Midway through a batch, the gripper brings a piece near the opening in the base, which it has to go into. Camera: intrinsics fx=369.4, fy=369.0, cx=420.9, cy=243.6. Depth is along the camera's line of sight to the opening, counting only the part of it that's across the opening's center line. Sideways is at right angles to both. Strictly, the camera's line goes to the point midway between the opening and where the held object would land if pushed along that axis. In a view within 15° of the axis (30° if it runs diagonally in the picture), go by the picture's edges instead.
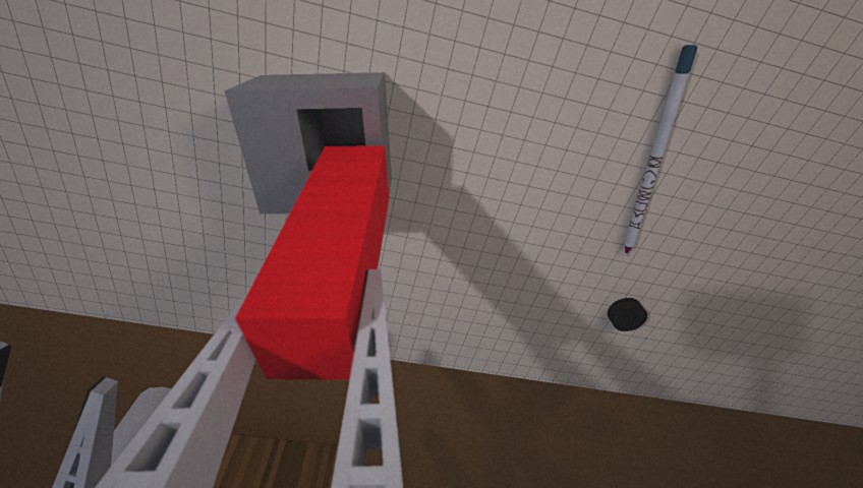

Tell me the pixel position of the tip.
(358, 173)
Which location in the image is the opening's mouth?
(333, 140)
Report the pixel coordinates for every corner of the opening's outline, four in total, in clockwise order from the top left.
(296, 109), (362, 107), (368, 170), (308, 171)
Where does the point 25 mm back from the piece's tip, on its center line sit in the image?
(350, 197)
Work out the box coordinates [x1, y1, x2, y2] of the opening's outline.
[296, 107, 368, 171]
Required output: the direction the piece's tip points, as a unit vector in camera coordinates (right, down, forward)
[0.02, -0.63, 0.78]
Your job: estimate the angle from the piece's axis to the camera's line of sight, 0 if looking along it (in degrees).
30
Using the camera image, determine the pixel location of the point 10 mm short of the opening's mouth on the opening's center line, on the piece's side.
(330, 146)
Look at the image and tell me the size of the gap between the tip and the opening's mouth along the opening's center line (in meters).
0.0047
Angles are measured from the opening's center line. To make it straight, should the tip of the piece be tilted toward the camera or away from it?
The tip should be tilted 7° away from the camera.
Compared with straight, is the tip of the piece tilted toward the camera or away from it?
The tip is tilted 7° toward the camera.
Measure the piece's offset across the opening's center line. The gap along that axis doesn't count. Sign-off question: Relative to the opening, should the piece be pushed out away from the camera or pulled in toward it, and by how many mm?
In toward the camera, 8.1 mm
